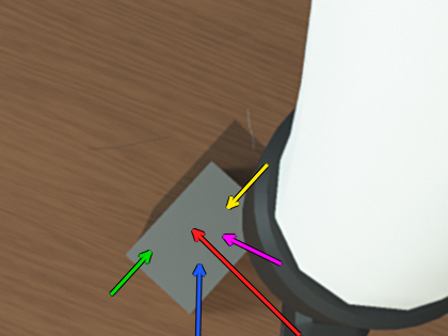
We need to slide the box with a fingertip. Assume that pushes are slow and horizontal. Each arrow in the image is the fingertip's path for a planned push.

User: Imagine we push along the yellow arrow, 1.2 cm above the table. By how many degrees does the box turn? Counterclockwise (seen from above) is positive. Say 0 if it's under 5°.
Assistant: 0
